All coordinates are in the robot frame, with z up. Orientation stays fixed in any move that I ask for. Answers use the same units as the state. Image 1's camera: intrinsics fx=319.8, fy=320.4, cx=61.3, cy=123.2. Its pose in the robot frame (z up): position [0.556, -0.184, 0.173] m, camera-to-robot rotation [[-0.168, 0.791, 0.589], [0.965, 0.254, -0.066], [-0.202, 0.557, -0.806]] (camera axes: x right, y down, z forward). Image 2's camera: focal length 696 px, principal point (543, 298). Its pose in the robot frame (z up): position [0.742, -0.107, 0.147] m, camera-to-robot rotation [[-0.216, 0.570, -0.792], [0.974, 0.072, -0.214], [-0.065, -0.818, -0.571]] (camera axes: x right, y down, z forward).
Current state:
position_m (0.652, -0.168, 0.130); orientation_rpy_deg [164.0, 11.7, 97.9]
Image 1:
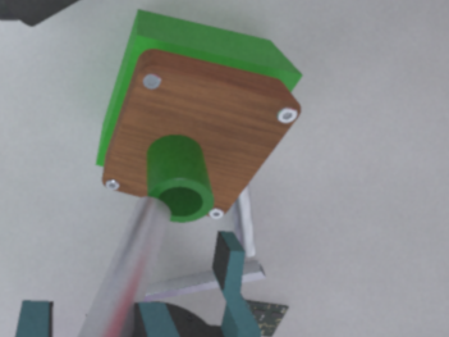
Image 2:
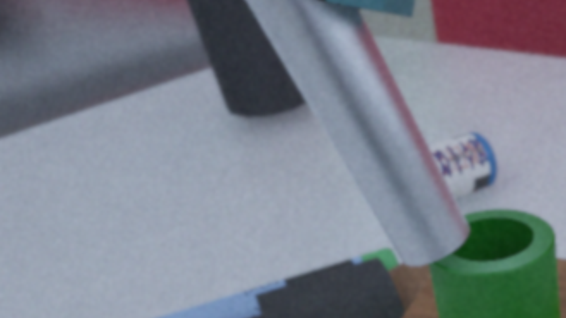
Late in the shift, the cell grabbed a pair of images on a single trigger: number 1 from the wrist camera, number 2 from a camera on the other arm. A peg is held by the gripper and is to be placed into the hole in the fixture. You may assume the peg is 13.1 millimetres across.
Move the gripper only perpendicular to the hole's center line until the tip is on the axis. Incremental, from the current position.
(-0.006, 0.008, 0.000)
